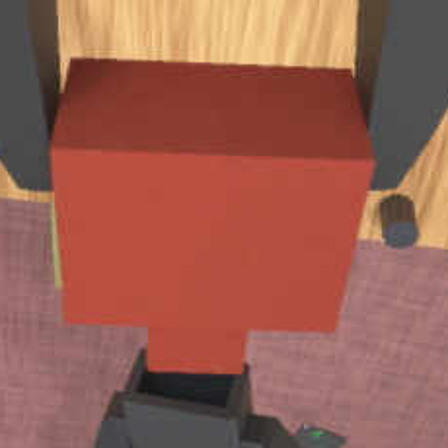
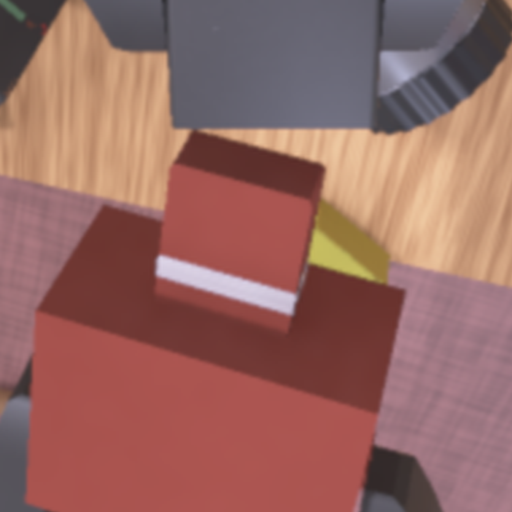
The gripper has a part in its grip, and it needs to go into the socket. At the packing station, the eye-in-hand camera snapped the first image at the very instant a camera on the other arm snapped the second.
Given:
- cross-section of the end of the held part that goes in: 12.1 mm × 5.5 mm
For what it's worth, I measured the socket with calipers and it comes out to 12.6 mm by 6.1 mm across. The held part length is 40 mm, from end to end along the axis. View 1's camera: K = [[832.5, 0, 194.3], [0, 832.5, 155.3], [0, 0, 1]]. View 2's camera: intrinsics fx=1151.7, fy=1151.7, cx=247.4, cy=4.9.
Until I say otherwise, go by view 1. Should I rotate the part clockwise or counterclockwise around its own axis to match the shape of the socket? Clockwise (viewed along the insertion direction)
Clockwise
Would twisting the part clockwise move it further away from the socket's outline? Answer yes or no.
No
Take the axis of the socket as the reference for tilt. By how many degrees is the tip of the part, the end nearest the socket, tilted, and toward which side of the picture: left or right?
7° to the left
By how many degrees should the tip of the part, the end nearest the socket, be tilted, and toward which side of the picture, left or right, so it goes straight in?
7° to the right
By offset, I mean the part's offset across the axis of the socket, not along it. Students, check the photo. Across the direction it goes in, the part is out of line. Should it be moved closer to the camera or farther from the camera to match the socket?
Farther
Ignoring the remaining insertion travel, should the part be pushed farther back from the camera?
Yes.
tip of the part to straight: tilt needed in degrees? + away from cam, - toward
-4°
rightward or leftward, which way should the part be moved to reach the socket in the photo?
leftward
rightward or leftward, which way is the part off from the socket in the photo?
rightward
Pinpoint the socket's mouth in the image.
x=185, y=381
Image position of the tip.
x=194, y=355
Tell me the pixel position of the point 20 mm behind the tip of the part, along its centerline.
x=202, y=246
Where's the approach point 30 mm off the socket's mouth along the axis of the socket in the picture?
x=160, y=212
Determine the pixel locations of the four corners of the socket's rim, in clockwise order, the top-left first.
x=148, y=357, x=236, y=371, x=226, y=407, x=134, y=392
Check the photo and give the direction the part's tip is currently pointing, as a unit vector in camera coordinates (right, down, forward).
[-0.04, 0.77, 0.63]
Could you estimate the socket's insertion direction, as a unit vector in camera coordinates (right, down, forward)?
[0.09, 0.80, 0.59]
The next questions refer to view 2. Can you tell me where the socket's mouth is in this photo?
x=273, y=95
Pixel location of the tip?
x=249, y=163
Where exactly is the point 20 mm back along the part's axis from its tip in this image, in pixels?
x=222, y=340
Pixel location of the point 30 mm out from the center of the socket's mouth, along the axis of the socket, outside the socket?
x=274, y=364
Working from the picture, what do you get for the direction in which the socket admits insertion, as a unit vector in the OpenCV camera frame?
[-0.01, -0.87, -0.49]
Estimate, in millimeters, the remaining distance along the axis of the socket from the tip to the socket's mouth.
6.4 mm
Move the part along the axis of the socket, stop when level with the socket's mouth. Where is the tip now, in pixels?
x=248, y=99
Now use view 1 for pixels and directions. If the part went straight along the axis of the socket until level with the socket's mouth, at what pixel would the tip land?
x=199, y=387
